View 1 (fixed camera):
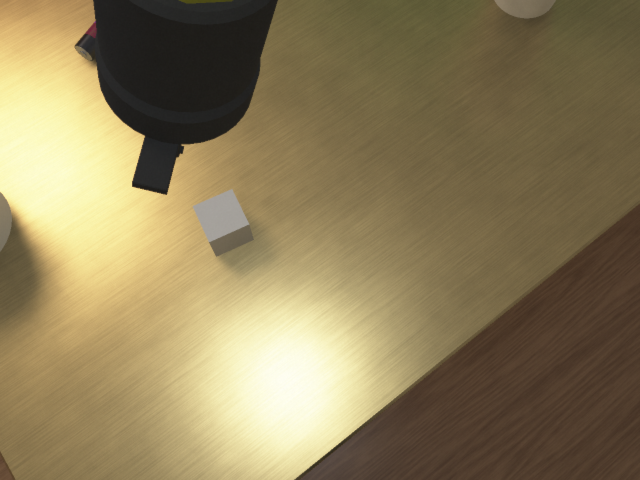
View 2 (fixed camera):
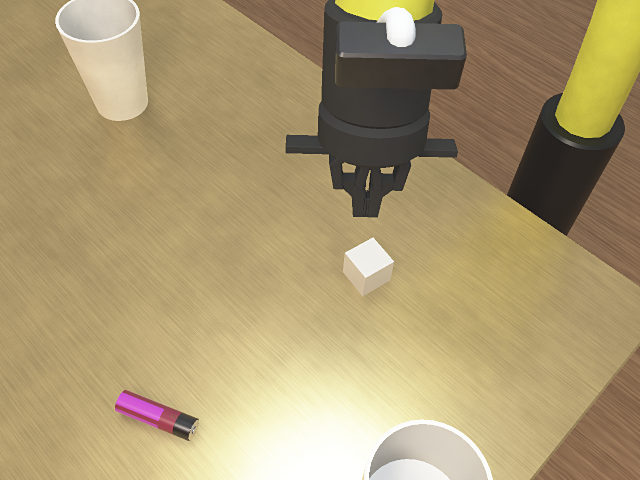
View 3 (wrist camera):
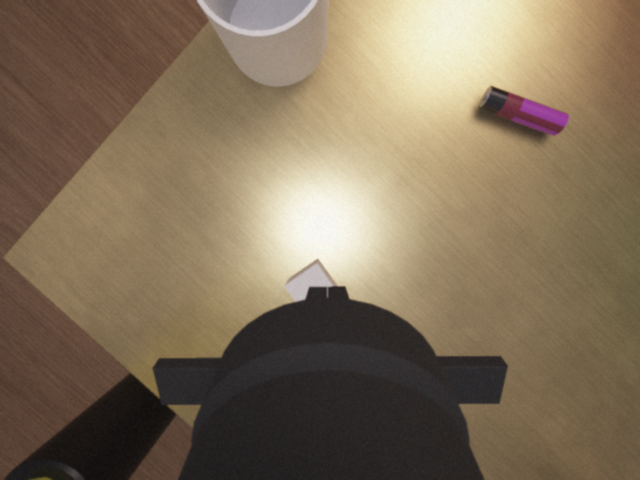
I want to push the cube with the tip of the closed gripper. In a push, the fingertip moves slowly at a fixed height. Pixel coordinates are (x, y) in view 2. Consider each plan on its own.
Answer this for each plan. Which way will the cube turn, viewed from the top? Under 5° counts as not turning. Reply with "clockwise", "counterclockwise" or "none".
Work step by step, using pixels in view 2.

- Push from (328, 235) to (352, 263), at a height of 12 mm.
Center of mass: (367, 266)
Looking along the push, its line passes 8 mm right of the center of mass.
Pushing on the right turns it counterclockwise.
Answer: counterclockwise

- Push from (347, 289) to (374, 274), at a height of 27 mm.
Center of mass: (367, 266)
Looking along the push, its line passes 15 mm right of the center of mass.
Pushing on the right turns it counterclockwise.
Answer: counterclockwise
